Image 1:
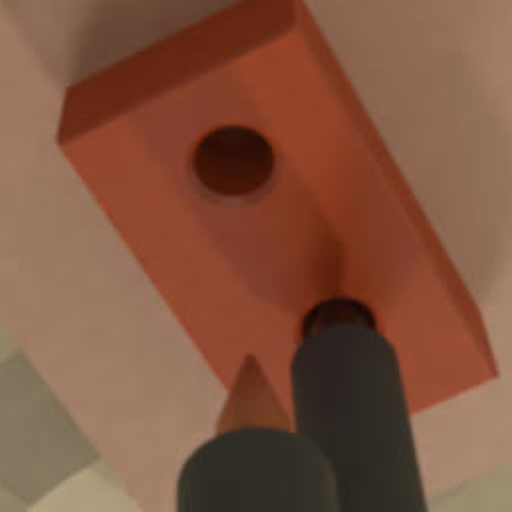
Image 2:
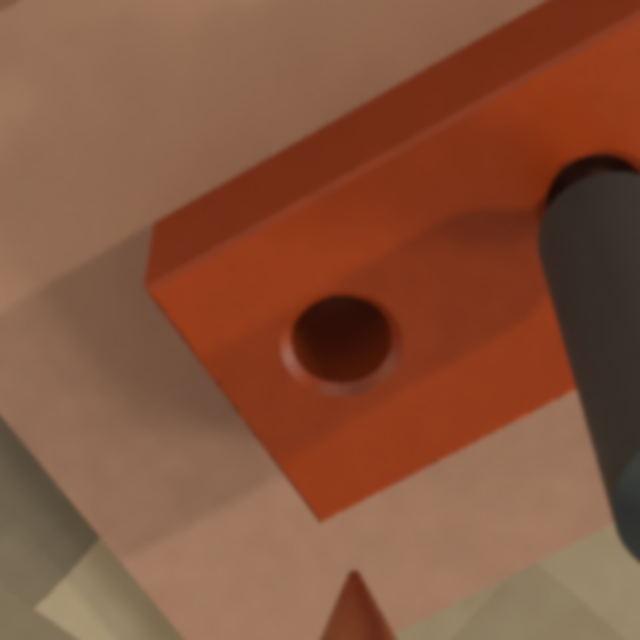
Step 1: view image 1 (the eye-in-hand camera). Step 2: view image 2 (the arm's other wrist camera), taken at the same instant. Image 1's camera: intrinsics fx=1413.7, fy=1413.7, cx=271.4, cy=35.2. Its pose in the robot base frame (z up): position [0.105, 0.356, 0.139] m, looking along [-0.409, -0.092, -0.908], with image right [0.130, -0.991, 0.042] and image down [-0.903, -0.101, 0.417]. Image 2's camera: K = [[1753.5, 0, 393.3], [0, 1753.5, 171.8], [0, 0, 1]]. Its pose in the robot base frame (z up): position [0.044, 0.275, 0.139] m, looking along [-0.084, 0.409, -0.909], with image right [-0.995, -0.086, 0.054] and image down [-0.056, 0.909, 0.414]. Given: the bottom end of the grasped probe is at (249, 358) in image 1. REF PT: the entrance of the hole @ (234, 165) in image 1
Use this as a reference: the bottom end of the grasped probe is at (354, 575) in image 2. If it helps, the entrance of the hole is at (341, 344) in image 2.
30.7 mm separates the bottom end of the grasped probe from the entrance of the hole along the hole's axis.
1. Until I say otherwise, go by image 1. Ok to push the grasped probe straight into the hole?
Yes. It's lined up and straight, so slide it straight in.
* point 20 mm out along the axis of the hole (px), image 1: (238, 280)
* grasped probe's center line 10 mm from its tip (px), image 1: (253, 443)
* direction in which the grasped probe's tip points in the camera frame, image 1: [-0.04, -0.42, 0.91]
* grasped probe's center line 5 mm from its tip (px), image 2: (356, 625)
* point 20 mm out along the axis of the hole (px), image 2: (349, 488)
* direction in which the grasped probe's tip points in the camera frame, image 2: [-0.05, -0.41, 0.91]
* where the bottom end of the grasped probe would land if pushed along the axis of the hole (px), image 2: (341, 336)
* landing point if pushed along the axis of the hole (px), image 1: (241, 165)
